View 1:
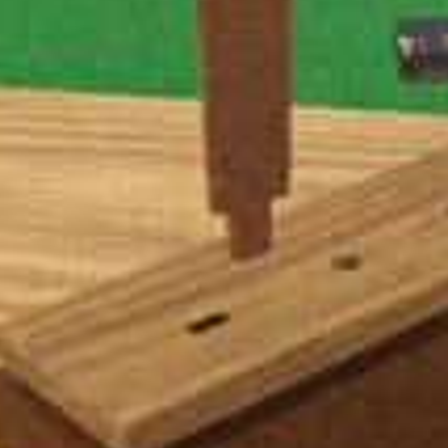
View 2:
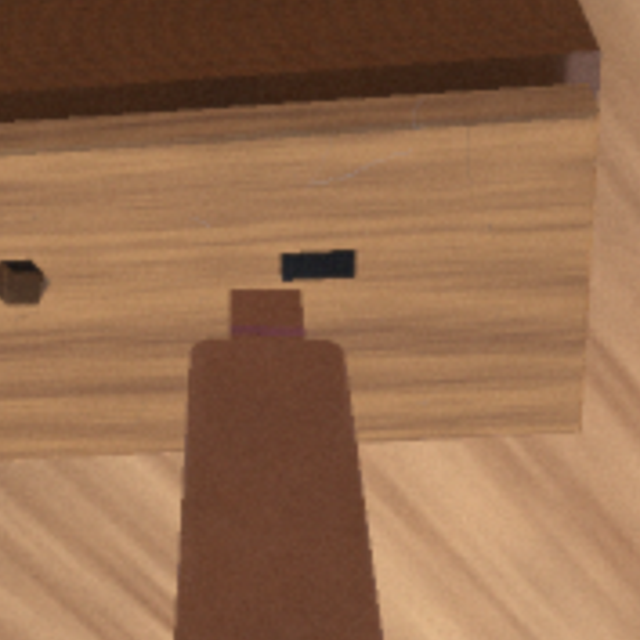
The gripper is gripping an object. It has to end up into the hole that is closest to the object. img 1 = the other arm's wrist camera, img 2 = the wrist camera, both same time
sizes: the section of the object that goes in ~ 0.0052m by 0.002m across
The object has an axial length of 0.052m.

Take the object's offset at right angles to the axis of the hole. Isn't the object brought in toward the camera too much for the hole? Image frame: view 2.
Yes

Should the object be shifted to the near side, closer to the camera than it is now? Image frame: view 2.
No

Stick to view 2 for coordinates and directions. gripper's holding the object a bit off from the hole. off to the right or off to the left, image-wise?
to the left

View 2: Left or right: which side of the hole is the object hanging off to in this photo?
left
